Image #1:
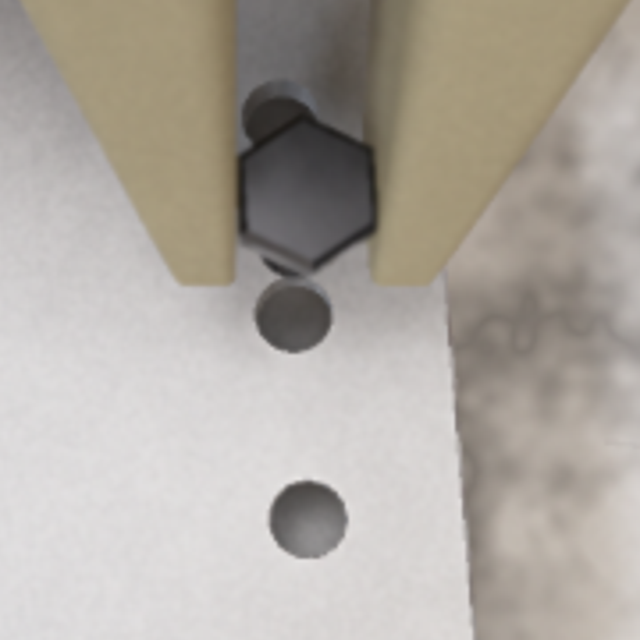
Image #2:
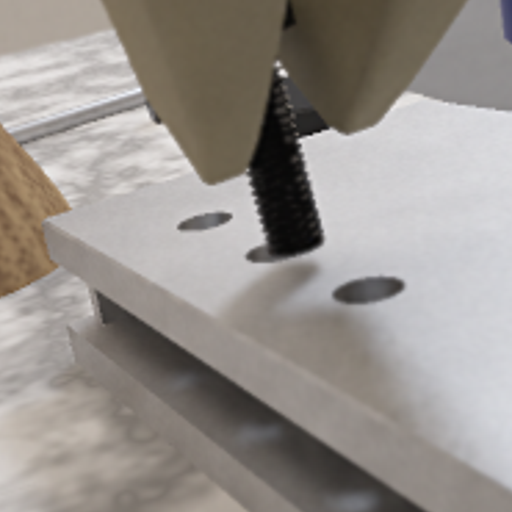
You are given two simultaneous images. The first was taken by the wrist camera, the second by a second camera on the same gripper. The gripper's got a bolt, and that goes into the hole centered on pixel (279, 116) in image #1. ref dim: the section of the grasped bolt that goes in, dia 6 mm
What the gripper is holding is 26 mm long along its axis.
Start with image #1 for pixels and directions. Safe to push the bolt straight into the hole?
Not yet. Tilt the bolt's back end 4° left and 2° up in the image, pivoting on its leading end. Shift the bolt 1.1 mm left and 11.4 mm up in the image. Then push it straight in.
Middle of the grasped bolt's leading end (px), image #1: (293, 244)
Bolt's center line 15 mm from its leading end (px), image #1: (301, 215)
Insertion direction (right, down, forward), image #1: [0.11, 0.12, 0.99]
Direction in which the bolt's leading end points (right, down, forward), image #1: [0.05, 0.08, 1.00]
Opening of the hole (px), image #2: (368, 289)
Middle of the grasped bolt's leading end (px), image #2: (297, 247)
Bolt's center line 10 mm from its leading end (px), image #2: (271, 150)
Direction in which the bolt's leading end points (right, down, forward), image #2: [0.28, 0.93, 0.23]
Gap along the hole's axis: 1.7 mm
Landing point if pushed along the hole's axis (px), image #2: (300, 264)
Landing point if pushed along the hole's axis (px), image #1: (294, 247)
